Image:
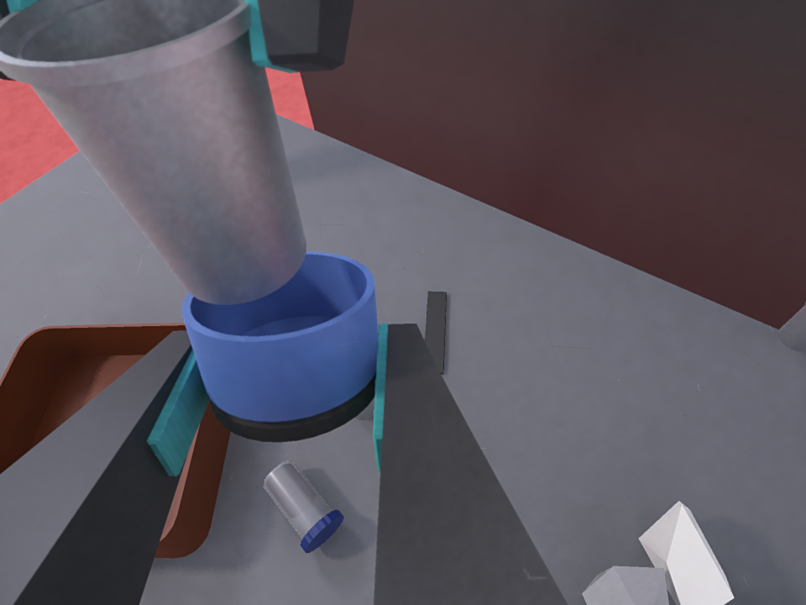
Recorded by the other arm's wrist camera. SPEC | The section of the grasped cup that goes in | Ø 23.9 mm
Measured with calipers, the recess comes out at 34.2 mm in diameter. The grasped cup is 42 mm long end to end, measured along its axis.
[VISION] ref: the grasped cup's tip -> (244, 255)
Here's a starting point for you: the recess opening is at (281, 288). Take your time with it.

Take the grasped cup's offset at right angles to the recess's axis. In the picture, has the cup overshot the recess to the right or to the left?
It has overshot to the left.

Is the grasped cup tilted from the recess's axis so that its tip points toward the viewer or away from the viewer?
Away

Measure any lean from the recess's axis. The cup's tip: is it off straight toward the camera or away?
Away, by 20°.

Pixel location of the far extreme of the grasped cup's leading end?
(234, 218)

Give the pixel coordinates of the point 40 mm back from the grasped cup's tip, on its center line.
(135, 23)

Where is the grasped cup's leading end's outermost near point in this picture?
(255, 299)

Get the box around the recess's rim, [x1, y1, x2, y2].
[190, 254, 366, 336]

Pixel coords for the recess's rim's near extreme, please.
(292, 332)

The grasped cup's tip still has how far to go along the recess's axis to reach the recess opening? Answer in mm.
8 mm

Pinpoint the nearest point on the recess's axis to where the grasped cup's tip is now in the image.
(274, 252)

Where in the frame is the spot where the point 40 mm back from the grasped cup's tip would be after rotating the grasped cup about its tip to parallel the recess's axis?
(187, 4)

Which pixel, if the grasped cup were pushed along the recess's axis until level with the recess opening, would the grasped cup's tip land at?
(252, 292)
